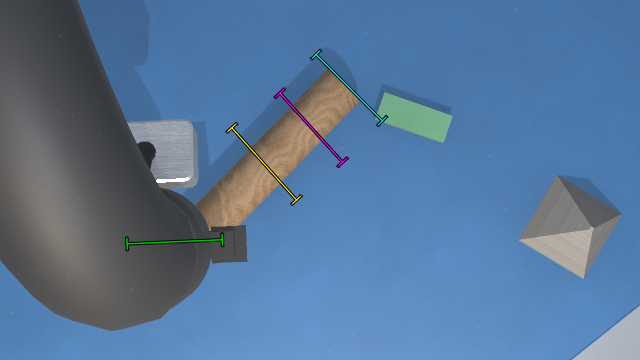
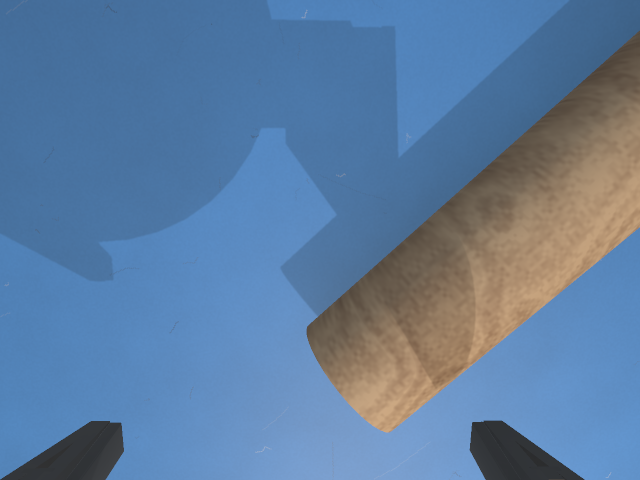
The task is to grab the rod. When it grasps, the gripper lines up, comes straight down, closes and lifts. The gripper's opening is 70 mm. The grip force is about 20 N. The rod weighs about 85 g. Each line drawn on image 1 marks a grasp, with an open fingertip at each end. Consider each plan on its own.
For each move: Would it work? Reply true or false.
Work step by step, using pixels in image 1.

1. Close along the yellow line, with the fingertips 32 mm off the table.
Open fingertips: (231, 127) and (296, 199)
Way in: clear.
The fingers overlap it by 2 mm from their tips.
They meet a corner or a slope.
That's too steep for friction to hold.
Answer: false

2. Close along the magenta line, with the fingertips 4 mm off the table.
Open fingertips: (279, 93) and (342, 162)
Way in: clear.
The fingers overlap it by 30 mm from their tips.
Width at the pads: 33 mm
Once gripped, the pads press on it head-on.
Weight: about 85 g
Center of mass: (268, 162), 41 mm horizontally from the middle of where it's gripped
The pads can hold that.
Answer: true
